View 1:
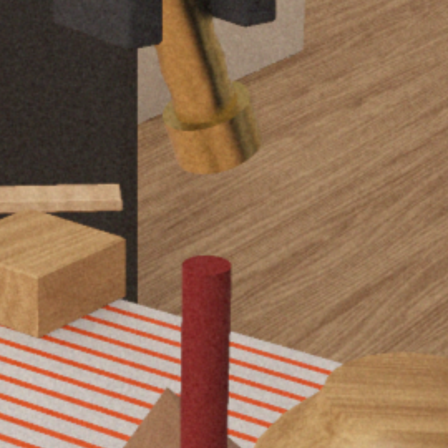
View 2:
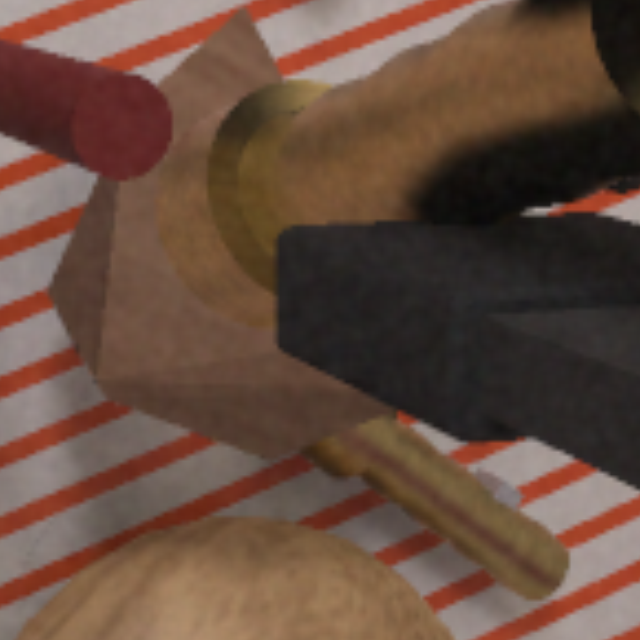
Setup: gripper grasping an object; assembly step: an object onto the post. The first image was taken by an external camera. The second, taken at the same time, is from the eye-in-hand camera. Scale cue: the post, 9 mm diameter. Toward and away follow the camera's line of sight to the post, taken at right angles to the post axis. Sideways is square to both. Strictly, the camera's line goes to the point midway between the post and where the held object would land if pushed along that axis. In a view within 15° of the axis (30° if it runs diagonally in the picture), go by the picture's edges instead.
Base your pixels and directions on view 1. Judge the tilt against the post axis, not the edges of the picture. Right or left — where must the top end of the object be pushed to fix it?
It must be pushed to the right.

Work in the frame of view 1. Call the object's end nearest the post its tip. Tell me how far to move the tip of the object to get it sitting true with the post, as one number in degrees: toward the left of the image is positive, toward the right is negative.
16.0°

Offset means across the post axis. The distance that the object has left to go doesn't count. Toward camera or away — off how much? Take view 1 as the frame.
4 mm away from the camera.

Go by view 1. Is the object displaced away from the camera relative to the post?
Yes

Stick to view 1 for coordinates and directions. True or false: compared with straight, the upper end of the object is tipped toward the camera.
True

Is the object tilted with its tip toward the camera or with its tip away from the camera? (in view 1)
It's tilted 12.7° with its tip away from the camera.

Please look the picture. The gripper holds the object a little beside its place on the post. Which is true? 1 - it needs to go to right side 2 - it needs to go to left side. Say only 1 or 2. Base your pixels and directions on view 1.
2

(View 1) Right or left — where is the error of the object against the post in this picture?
Right
